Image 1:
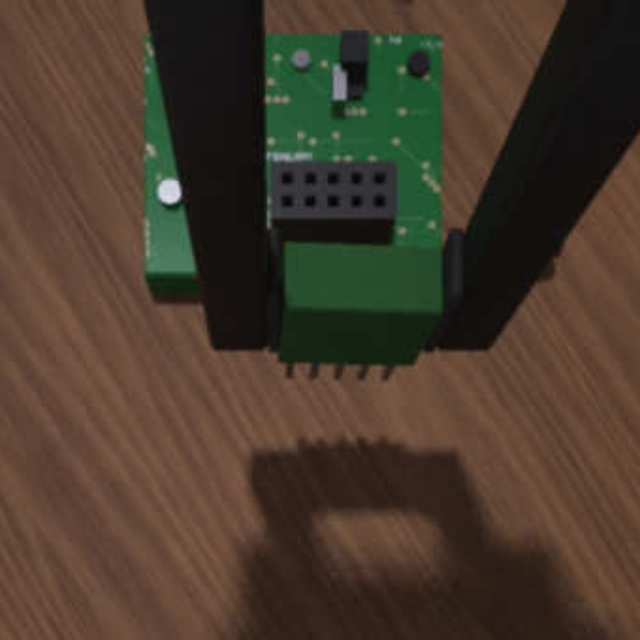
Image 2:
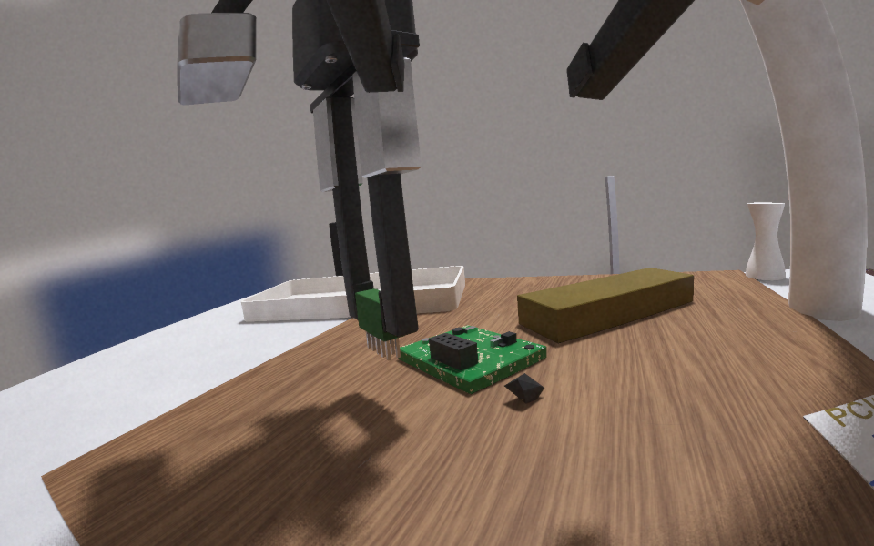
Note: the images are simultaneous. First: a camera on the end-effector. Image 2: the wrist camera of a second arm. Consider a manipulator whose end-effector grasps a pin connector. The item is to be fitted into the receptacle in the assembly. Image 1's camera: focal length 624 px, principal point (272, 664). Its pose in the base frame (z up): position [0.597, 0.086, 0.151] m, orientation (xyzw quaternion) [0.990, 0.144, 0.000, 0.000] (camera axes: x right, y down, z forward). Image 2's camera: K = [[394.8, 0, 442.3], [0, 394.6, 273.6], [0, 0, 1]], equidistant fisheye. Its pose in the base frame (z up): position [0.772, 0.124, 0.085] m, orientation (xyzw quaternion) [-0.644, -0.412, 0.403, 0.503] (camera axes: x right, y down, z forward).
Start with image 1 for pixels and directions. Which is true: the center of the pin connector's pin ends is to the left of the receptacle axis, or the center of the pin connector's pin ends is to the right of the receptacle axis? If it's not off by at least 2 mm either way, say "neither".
right
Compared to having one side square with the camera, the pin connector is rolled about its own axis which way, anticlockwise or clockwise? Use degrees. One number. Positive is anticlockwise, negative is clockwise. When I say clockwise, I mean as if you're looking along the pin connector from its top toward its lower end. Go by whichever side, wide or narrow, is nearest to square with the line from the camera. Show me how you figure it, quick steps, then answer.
Across its lower end, its midline runs from (285, 362) to (387, 365)
Square to the camera, that would run from (287, 347) to (385, 380)
So it's rolled about 17° anticlockwise
=> 17
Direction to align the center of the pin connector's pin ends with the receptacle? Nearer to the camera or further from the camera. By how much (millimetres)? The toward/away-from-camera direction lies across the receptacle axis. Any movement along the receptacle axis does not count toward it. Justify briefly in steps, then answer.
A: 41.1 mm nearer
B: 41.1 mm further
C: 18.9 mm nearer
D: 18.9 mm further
Image 1: lower end at (336, 364), receptacle at (333, 189)
Image 2: lower end at (383, 352), receptacle at (451, 340)
Let g be the gap along the axis, d the offset away from image 1's camera, and s the offset to the right in image 1
s ≈ 6.6 mm
In image 1 it looks -28.9 mm out along the axis: 0.61 g + 0.79 d - 0.02 s = -28.9
In image 2 it looks -2.4 mm out along the axis: 0.94 g + 0.15 d - 0.3 s = -2.4
Solving: g = 6.1 mm, d = -41.1 mm
=> B
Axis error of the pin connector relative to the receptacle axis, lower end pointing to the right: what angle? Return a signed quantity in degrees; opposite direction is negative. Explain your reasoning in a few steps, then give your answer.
Lower end at (336, 364)
20 mm back along its center line: (354, 308)
If it were straight, that would be at (348, 310)
The difference has a component of 5.7 px to the right
At about 5.6 px/mm, that's 5.7 / 5.6 = 1.0 mm
Its top leans asin(1.0 / 20) = 3° that way, so its lower end points to the left
=> -3
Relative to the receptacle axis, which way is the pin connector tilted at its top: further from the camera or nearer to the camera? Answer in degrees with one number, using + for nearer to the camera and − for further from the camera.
-1
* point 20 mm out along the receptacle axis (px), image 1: (343, 108)
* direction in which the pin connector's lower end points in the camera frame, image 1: [-0.05, 0.02, 1.00]
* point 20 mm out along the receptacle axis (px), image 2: (448, 305)
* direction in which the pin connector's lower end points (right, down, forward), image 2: [0.06, 0.98, 0.20]
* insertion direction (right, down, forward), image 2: [0.10, 0.98, 0.17]
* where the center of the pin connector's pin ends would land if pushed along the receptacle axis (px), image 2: (385, 363)
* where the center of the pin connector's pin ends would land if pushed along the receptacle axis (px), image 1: (333, 377)
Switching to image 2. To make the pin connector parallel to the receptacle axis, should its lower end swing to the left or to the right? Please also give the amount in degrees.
right, 2°
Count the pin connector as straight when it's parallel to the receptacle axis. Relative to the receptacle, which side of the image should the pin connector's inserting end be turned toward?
Right
